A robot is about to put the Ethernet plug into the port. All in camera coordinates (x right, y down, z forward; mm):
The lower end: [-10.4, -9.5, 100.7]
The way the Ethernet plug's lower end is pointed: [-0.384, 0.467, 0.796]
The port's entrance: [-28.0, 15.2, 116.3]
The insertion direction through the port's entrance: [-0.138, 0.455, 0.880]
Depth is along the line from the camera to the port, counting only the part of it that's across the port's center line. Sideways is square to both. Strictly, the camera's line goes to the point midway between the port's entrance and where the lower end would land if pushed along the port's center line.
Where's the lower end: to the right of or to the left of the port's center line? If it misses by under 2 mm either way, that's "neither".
right
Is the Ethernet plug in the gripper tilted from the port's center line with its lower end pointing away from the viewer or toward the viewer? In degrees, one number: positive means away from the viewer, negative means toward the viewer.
-1
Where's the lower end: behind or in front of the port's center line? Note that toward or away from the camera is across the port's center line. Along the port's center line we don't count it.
behind
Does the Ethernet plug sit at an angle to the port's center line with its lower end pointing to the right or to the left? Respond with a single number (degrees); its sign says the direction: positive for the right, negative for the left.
-15
